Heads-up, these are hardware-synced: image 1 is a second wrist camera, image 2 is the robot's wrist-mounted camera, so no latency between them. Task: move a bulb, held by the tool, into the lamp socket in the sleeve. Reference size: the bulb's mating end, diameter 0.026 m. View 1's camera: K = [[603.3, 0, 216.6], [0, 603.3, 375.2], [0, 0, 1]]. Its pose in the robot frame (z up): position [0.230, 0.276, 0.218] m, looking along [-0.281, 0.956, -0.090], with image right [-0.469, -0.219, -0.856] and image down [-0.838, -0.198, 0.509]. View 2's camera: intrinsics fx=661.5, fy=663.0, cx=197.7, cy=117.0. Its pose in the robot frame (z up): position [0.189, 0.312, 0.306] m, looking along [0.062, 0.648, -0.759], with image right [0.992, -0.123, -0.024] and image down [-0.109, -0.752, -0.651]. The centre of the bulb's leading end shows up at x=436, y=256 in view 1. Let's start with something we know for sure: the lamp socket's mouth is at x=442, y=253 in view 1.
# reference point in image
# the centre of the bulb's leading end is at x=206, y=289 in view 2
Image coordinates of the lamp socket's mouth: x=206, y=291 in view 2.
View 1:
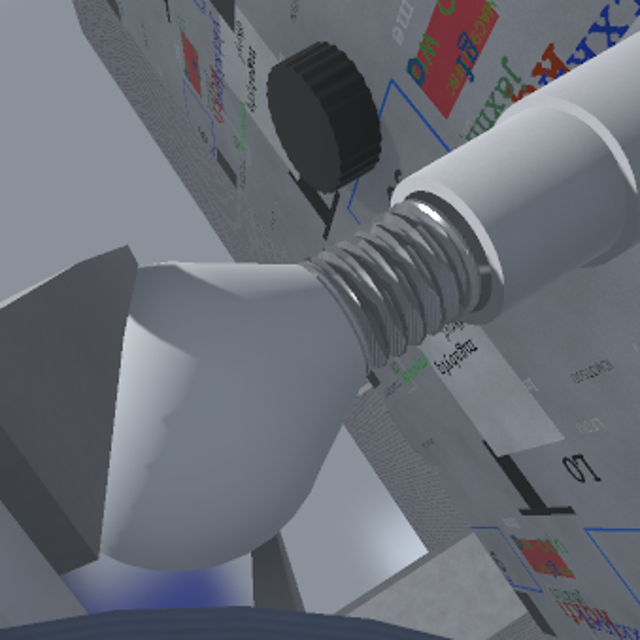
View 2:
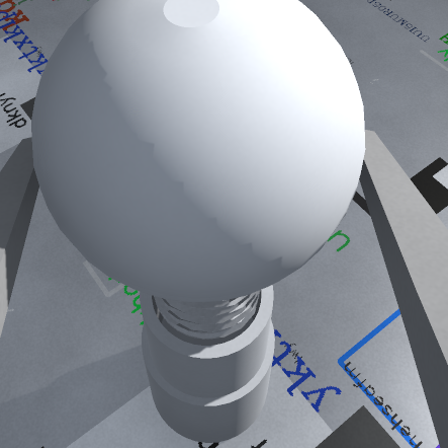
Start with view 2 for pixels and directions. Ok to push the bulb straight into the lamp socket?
Yes. It's lined up and straight, so push it straight in.
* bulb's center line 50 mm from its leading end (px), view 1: x=218, y=389
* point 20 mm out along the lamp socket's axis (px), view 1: x=356, y=304
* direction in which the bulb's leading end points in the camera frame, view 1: [0.85, -0.52, 0.08]
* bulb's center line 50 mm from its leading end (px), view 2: x=200, y=164
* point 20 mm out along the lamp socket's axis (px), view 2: x=205, y=250
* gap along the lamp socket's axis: 1.2 mm
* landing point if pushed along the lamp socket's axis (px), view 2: x=207, y=291
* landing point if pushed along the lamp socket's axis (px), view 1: x=441, y=253
